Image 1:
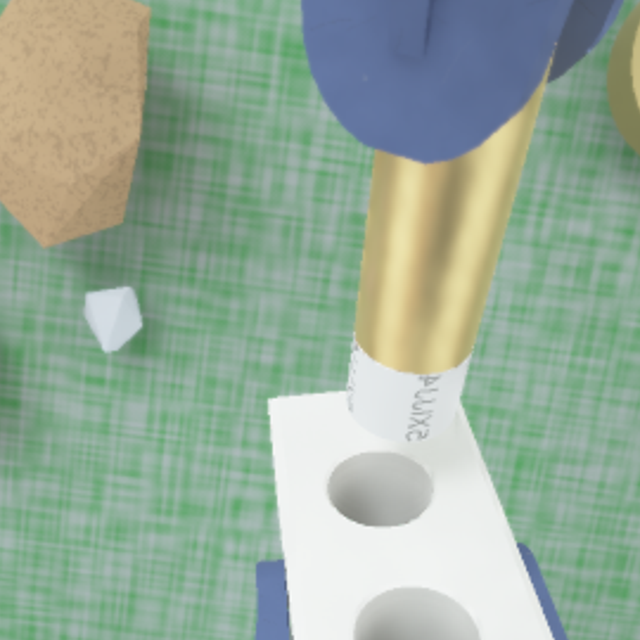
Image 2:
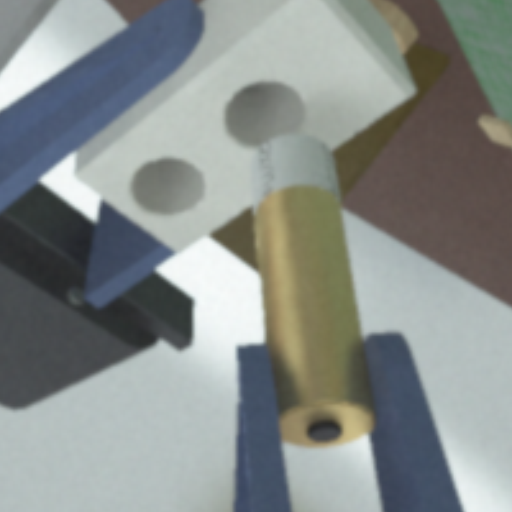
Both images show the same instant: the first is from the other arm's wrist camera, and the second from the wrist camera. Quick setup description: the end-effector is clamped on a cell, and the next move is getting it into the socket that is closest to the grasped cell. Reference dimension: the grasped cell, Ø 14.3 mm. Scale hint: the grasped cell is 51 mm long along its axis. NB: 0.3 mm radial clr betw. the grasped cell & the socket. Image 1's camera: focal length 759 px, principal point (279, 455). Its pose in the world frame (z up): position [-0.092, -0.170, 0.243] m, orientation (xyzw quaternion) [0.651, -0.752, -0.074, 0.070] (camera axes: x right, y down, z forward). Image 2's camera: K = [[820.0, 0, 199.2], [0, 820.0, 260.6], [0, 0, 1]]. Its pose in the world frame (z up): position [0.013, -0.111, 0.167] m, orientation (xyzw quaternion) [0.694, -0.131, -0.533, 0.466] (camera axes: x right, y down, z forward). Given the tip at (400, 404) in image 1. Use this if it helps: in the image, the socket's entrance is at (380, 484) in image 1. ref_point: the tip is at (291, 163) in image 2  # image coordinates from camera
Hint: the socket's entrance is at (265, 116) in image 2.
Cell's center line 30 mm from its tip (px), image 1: (440, 194)
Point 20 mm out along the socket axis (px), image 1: (385, 371)
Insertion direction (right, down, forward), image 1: [0.06, 0.72, 0.69]
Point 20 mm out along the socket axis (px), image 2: (277, 188)
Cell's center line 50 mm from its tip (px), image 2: (324, 427)
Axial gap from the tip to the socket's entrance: 13 mm
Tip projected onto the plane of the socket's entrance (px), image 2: (282, 118)
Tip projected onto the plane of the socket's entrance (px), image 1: (395, 472)

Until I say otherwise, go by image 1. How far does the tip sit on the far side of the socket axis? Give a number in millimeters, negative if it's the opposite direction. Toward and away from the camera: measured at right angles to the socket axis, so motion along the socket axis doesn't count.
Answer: 3

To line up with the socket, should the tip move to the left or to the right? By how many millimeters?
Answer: Left, 2 mm

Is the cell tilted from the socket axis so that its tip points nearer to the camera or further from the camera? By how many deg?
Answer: Further, 4°

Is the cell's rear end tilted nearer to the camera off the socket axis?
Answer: Yes

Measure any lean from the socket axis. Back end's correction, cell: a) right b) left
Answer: b

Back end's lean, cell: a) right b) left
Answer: a

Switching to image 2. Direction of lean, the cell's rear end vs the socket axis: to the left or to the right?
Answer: Left

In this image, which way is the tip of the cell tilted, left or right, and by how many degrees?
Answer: Right, 3 degrees
